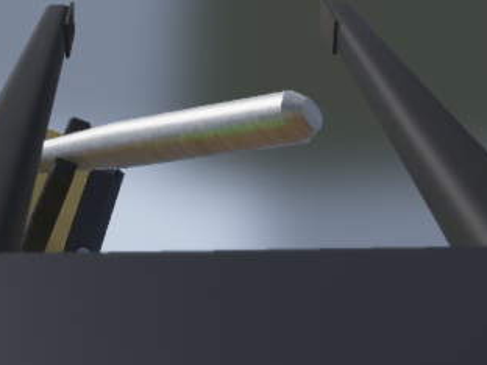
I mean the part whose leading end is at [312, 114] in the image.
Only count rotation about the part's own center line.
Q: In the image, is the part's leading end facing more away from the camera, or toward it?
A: Toward
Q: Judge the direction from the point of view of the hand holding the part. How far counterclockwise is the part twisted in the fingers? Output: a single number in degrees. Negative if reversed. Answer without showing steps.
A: 4.8
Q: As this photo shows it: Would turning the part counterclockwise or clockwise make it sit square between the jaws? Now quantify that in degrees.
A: 4.8 degrees counterclockwise
